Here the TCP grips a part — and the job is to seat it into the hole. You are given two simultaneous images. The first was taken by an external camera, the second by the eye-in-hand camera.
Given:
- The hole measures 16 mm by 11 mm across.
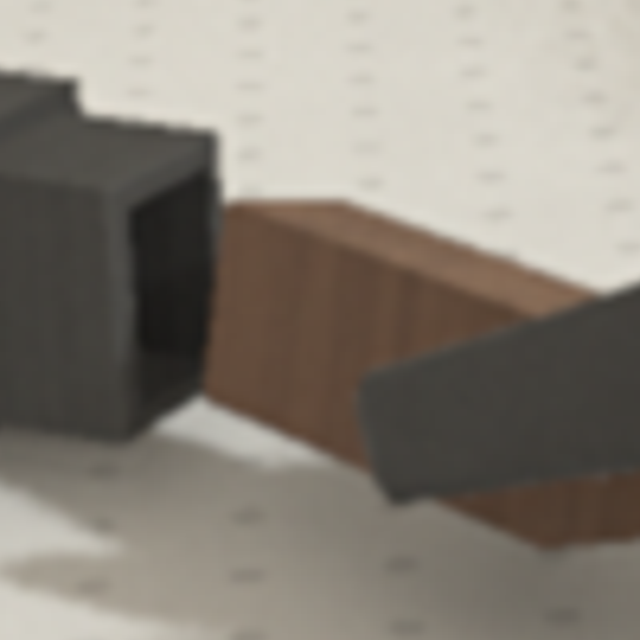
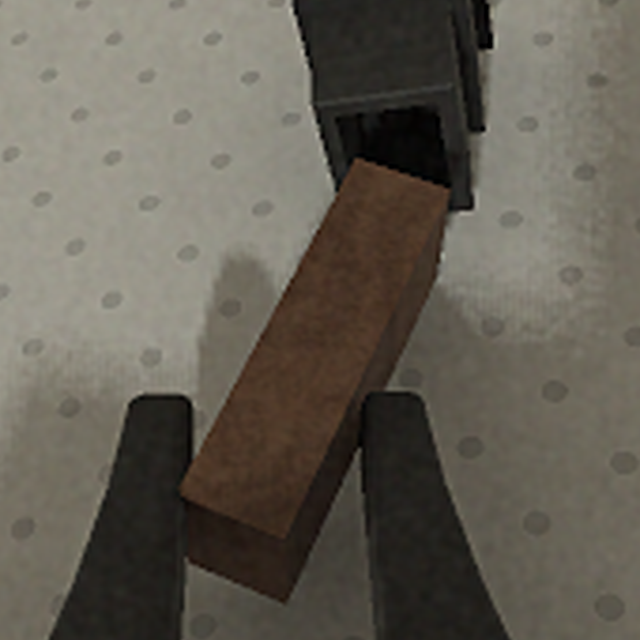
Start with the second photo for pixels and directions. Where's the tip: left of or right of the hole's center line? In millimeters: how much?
0.0 mm
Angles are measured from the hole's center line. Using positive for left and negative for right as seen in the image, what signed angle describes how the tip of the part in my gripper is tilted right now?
-23°
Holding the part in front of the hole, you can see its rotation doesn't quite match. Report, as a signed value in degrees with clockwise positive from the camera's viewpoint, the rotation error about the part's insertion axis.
+12 degrees
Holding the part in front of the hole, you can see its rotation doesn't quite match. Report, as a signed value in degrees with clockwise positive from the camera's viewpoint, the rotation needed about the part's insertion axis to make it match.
-12 degrees
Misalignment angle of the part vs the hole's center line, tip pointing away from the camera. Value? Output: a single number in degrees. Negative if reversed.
-2
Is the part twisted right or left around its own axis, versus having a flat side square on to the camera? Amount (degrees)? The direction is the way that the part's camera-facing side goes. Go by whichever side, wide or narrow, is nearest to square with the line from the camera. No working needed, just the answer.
12 deg left
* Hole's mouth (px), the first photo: [174, 286]
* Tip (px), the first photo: [271, 298]
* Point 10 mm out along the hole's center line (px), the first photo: [286, 303]
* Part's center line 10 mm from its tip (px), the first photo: [349, 329]
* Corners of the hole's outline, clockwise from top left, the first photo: [127, 208], [208, 164], [220, 362], [140, 411]
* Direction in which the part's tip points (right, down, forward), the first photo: [-0.64, -0.13, 0.76]
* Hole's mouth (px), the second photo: [396, 161]
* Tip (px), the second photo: [398, 219]
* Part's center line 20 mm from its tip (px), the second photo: [324, 368]
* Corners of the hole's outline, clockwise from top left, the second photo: [334, 116], [437, 102], [454, 202], [359, 213]
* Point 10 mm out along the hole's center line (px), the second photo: [398, 230]
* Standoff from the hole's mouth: 8.7 mm
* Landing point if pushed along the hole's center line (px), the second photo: [396, 159]
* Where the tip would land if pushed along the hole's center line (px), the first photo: [174, 284]
